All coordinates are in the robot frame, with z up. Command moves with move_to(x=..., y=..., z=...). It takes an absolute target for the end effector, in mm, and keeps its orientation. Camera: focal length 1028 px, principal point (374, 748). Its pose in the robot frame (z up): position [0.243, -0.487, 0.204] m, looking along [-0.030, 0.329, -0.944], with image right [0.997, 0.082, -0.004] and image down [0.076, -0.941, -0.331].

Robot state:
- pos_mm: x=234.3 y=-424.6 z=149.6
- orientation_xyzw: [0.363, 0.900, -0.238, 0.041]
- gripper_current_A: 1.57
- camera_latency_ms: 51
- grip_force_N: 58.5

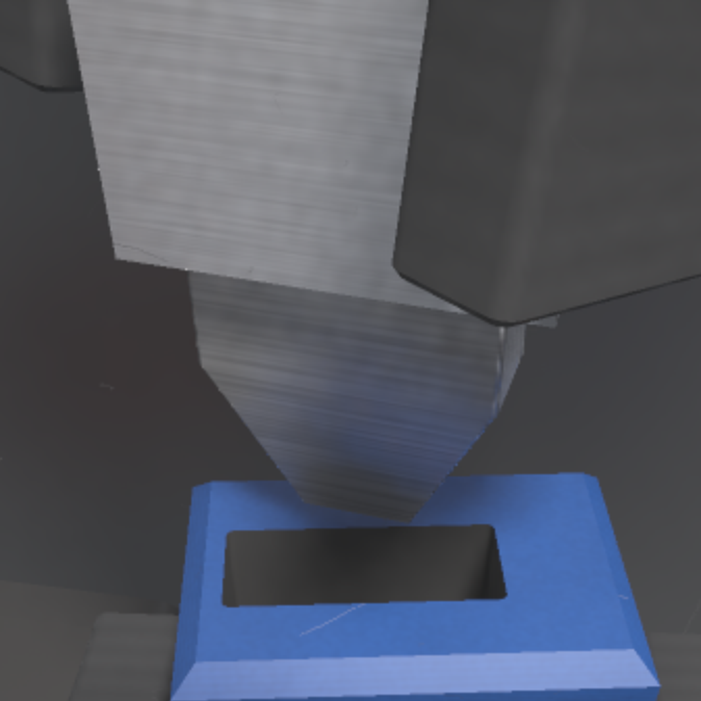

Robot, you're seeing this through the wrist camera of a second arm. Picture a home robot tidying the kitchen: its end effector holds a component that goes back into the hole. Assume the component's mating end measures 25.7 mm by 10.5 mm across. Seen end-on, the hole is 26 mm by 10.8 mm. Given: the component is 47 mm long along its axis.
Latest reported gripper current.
1.57 A
